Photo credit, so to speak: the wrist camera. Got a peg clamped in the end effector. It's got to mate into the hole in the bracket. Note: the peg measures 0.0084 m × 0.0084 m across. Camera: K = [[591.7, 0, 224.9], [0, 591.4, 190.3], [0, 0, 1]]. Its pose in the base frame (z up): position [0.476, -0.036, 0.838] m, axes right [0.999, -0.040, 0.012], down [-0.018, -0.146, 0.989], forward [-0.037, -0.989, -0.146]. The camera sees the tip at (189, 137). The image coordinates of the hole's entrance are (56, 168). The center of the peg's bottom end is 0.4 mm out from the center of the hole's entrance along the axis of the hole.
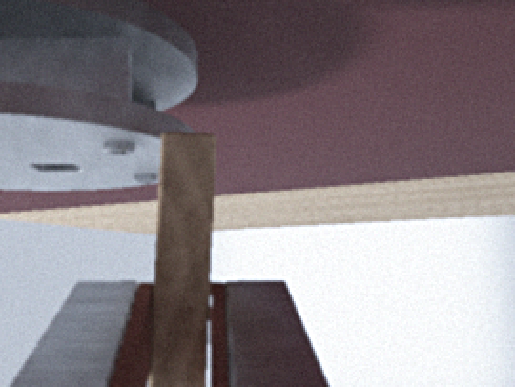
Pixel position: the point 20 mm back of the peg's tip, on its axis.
(184, 264)
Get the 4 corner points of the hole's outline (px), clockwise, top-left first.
(28, 164), (72, 163), (82, 171), (41, 172)
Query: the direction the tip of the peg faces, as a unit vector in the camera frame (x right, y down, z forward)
[0.04, -0.99, 0.12]
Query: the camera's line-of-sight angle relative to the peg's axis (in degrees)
78
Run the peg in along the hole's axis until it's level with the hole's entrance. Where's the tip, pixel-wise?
(189, 134)
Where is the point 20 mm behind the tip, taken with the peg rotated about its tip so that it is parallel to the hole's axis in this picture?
(190, 264)
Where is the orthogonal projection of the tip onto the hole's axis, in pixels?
(56, 170)
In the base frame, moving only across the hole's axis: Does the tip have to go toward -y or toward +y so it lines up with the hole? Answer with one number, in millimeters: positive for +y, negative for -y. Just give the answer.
-25.9
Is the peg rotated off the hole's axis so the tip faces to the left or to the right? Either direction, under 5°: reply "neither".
neither
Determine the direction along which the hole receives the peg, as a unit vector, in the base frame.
[0.00, 0.00, -1.00]
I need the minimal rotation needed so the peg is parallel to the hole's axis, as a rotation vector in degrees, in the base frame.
[-1, 3, 0]
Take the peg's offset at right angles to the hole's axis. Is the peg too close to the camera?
Yes.
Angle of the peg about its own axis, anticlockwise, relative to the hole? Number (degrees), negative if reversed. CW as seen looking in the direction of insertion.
-2
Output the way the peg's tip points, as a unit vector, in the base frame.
[0.05, 0.03, -1.00]
